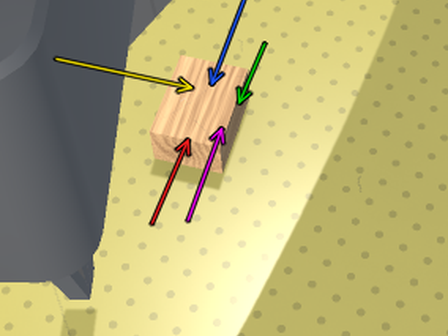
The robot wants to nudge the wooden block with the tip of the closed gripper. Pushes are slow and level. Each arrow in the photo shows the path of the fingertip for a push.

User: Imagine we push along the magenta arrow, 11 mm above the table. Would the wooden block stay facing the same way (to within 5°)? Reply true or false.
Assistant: false

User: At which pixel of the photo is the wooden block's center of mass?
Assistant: [201, 113]
